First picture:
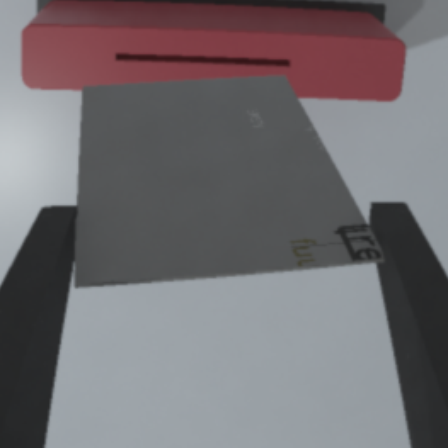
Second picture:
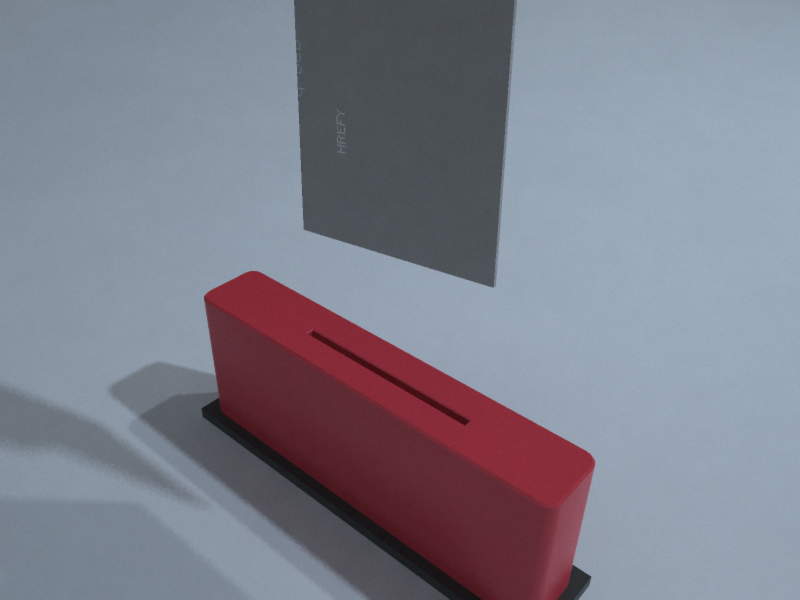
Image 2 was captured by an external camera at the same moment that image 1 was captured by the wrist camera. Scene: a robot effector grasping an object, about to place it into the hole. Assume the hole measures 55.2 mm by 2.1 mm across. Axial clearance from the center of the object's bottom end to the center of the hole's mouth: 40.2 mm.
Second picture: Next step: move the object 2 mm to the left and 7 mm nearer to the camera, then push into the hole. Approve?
No. That move goes the wrong way. Tilt the object's rear end 9° nearer to the camera, pivoting on its tip. Turn it 3° clockwise, as seen from its rear end. Move the object 2 mm to the left and 7 mm further from the camera. Then guide it straight in.
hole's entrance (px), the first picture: (203, 59)
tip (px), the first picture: (184, 81)
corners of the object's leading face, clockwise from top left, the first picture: (87, 85), (279, 75), (279, 78), (87, 88)
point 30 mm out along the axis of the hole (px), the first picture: (205, 85)
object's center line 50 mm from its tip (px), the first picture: (207, 172)
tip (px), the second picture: (392, 256)
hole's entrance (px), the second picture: (383, 373)
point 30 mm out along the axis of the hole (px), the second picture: (383, 277)
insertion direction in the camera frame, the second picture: [-0.02, 0.82, 0.57]
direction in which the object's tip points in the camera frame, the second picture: [-0.02, 0.90, 0.43]
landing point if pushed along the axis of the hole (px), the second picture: (390, 390)
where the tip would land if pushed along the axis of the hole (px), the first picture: (185, 47)
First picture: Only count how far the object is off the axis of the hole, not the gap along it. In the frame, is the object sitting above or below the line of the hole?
Above
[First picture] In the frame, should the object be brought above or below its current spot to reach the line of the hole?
Below
